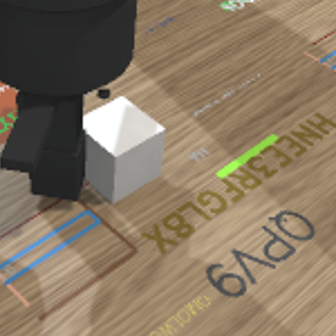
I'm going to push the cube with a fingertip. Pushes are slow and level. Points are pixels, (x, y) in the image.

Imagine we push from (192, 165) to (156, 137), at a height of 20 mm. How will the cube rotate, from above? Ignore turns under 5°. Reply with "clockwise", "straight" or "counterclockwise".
counterclockwise
